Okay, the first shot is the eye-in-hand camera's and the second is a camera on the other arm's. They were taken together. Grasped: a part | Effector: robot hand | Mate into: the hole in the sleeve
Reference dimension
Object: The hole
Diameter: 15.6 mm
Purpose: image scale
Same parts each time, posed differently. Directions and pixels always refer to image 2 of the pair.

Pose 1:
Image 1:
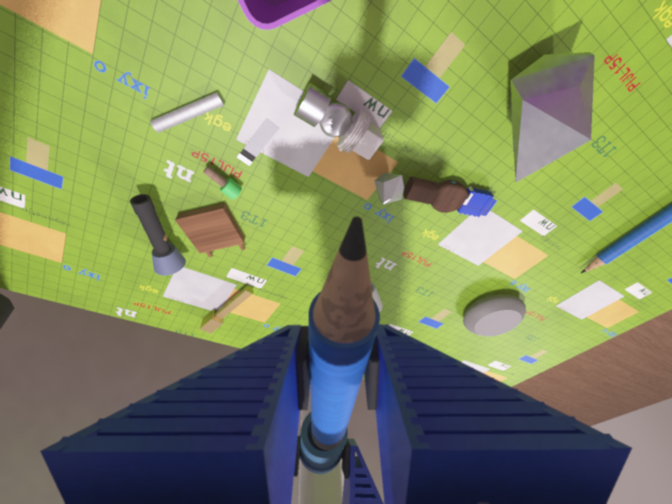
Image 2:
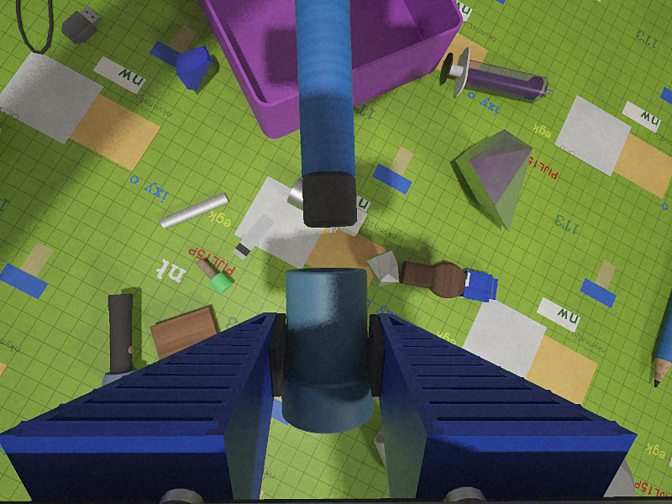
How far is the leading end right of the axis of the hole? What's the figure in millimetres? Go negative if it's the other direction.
+1.2
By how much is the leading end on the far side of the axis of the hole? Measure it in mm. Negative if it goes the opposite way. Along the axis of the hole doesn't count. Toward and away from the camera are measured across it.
-2.4
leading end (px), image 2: (330, 226)
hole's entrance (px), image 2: (326, 269)
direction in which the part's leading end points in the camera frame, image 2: [0.04, 1.00, 0.03]

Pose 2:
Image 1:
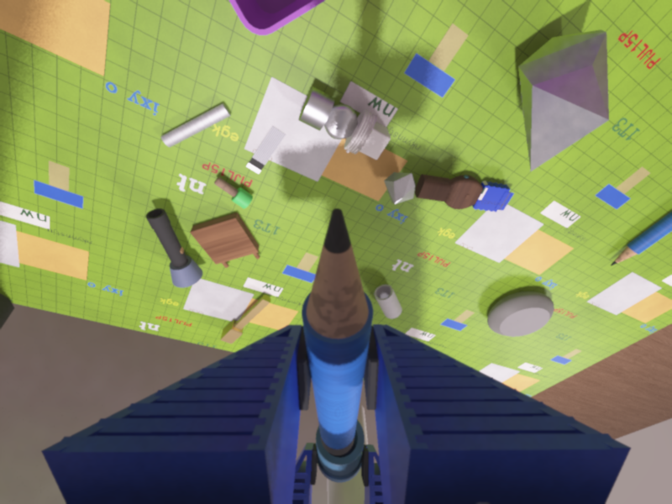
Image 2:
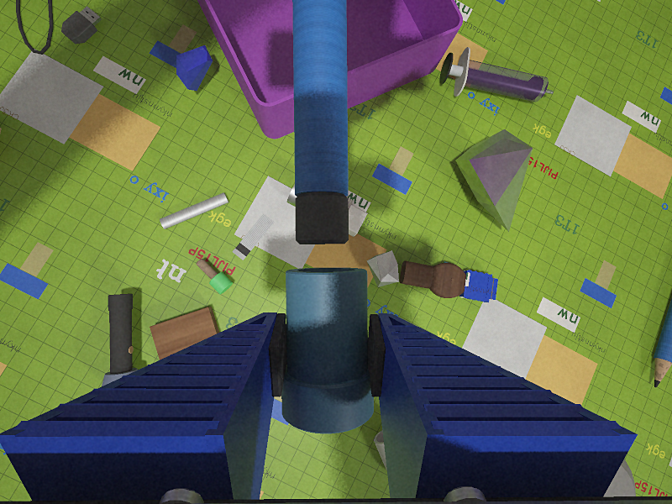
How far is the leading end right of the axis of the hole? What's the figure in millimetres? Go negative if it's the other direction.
-1.1
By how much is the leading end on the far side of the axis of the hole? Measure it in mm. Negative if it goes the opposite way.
-1.4
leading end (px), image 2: (322, 244)
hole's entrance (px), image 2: (326, 269)
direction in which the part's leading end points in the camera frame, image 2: [0.01, 1.00, 0.03]

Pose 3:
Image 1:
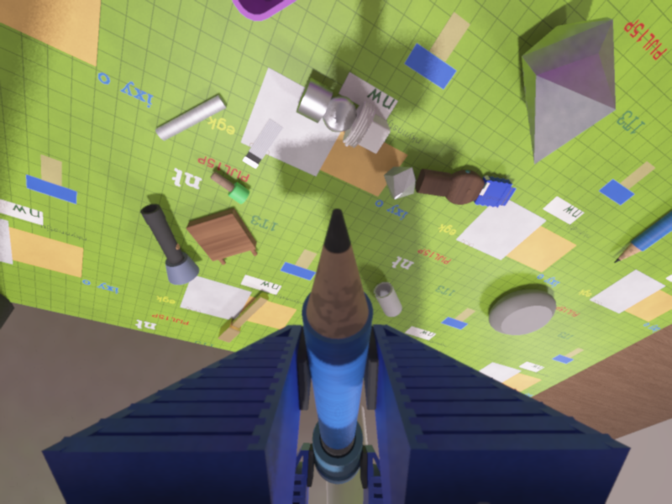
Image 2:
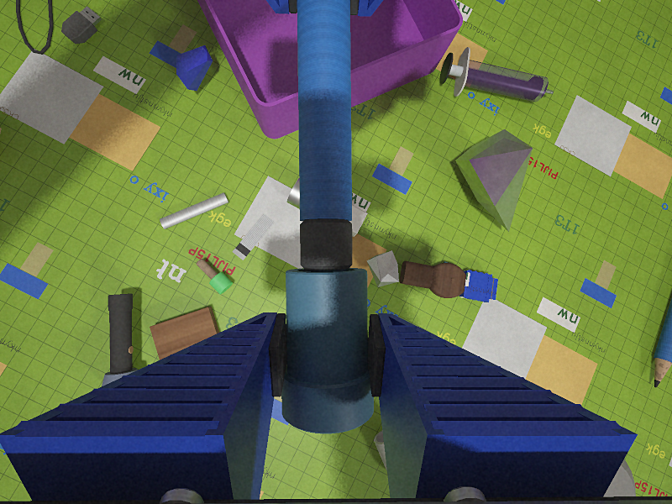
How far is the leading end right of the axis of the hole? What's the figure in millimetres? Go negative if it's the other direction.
0.0
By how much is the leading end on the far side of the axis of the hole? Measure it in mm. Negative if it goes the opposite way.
0.0
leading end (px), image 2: (326, 268)
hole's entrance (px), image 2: (326, 269)
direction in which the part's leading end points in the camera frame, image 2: [0.01, 1.00, 0.03]

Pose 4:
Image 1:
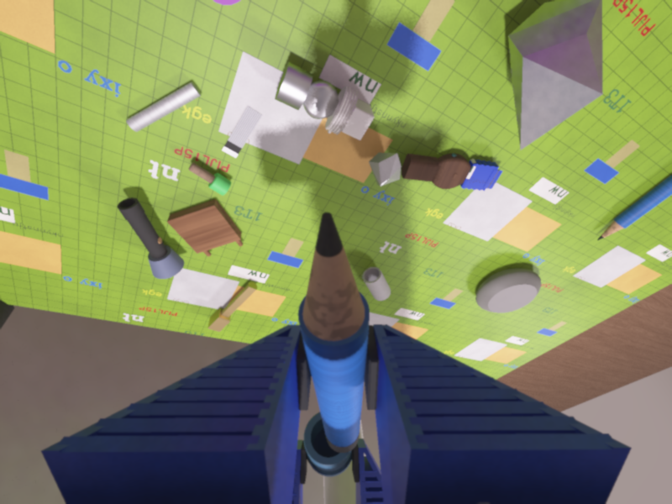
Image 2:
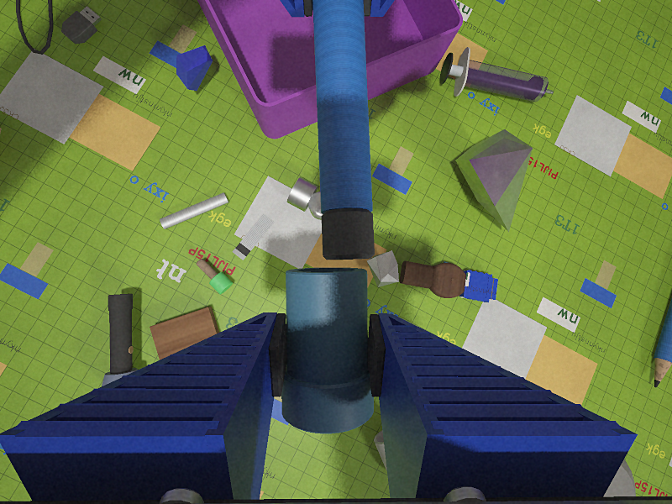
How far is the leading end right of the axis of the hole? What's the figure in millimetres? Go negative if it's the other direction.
+6.0
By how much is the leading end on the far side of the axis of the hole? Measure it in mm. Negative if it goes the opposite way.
+0.4
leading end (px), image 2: (348, 259)
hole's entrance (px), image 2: (326, 269)
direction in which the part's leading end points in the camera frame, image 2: [0.04, 1.00, -0.03]

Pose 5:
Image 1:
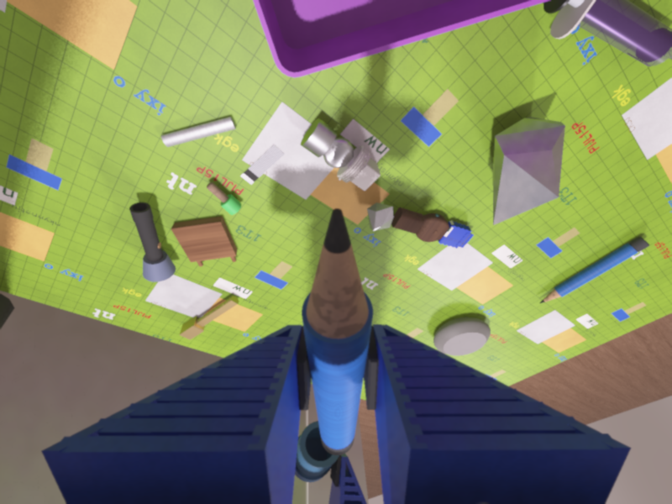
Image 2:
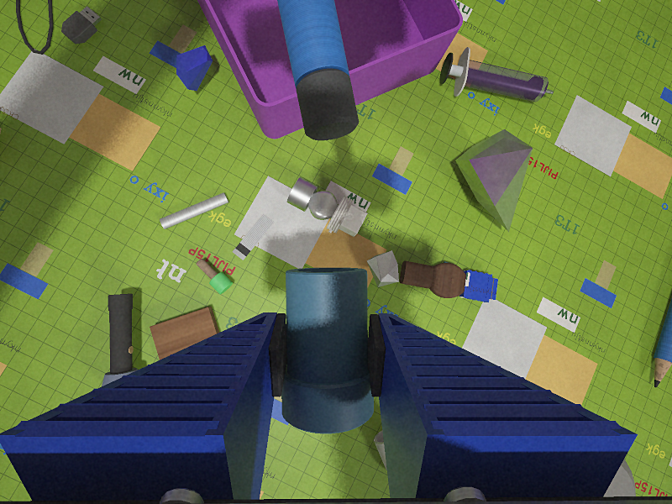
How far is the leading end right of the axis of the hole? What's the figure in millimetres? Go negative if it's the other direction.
+2.0
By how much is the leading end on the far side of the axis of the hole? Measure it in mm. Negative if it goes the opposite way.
-4.3
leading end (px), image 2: (332, 131)
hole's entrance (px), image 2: (326, 269)
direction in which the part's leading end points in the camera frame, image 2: [0.20, 0.98, 0.03]

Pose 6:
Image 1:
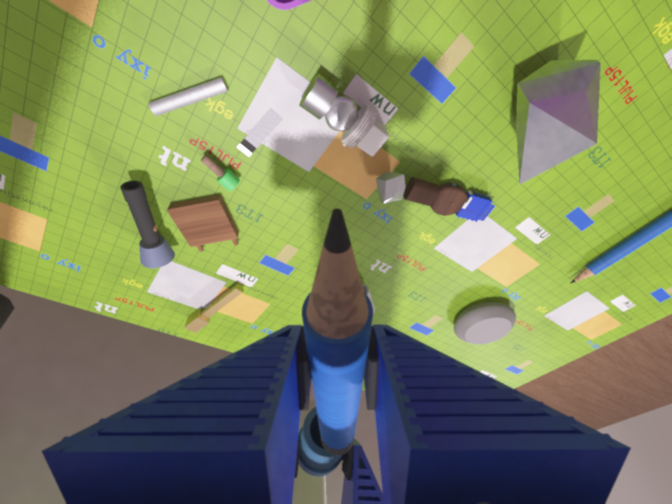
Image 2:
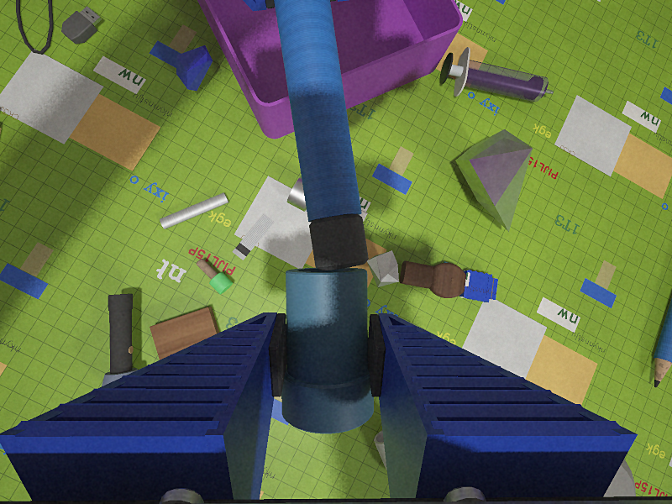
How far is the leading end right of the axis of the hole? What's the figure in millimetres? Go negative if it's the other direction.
+4.2
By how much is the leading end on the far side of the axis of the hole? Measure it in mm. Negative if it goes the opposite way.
-3.0
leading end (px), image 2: (342, 266)
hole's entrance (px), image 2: (326, 269)
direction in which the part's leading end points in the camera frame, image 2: [0.15, 0.99, 0.04]
